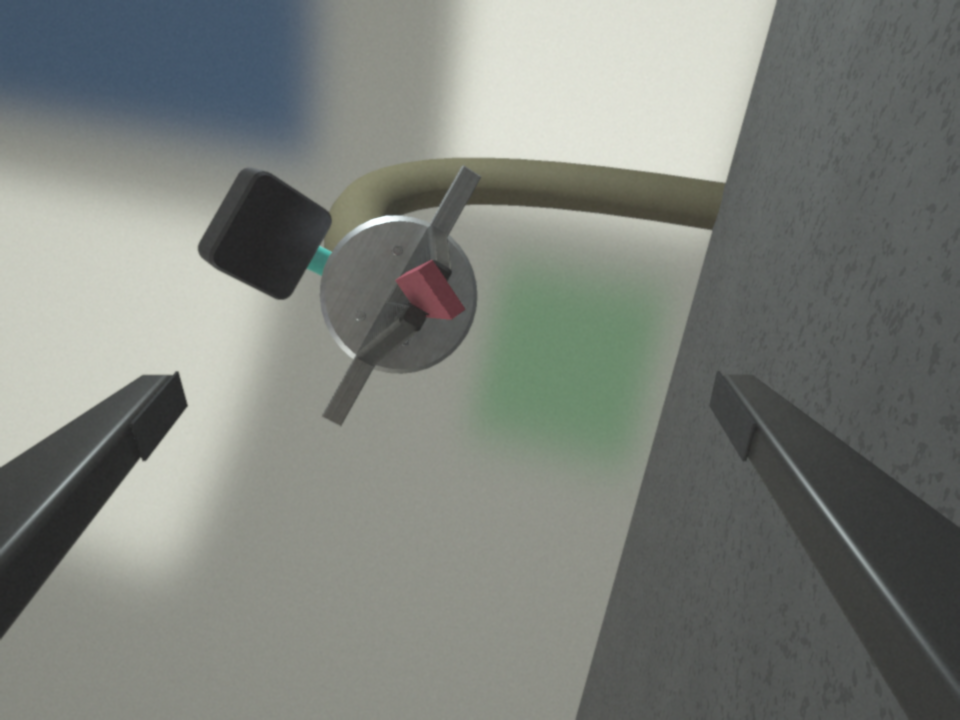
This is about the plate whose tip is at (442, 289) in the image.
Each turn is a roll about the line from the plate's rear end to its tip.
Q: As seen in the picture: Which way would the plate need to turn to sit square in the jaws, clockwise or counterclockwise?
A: counterclockwise

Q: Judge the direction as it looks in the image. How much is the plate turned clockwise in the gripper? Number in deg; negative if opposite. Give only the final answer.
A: 26

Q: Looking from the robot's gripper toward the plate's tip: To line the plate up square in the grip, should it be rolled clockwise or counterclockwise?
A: clockwise

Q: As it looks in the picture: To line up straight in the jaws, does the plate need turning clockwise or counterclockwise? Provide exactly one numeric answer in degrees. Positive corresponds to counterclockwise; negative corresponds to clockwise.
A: 26
